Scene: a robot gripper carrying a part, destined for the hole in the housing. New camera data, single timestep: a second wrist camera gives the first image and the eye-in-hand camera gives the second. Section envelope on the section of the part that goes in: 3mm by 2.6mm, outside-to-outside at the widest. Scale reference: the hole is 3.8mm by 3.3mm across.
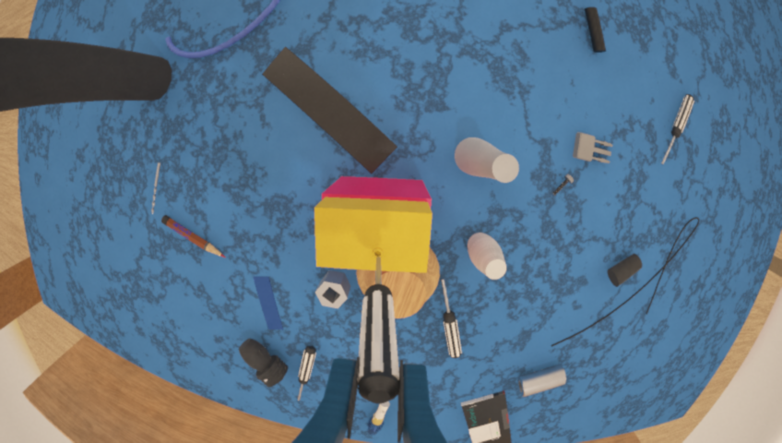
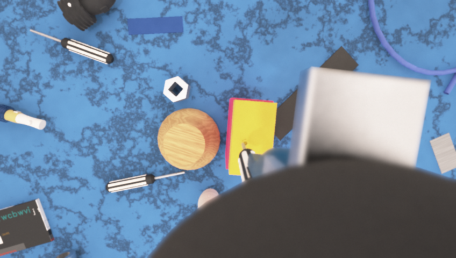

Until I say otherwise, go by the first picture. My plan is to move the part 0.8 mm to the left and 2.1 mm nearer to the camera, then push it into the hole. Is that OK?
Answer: No. Tilt the part's tail end 3.2° to the left, pivoting on its tip. Then make that move, and push it straight in.

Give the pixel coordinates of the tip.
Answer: (378, 258)

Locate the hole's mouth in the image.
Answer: (377, 253)

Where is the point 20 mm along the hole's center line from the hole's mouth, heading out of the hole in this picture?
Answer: (375, 268)

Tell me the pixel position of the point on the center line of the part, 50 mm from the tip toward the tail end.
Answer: (378, 305)

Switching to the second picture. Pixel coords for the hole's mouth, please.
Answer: (245, 143)

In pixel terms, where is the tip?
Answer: (242, 144)

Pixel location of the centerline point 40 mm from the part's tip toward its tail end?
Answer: (247, 156)

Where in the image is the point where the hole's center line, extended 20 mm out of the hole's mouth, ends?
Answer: (247, 147)

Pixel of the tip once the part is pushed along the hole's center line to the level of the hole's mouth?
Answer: (242, 143)

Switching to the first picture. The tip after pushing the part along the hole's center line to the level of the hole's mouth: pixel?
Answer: (378, 257)

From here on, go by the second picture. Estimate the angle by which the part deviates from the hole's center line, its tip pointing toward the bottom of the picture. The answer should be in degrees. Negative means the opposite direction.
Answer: -3.2
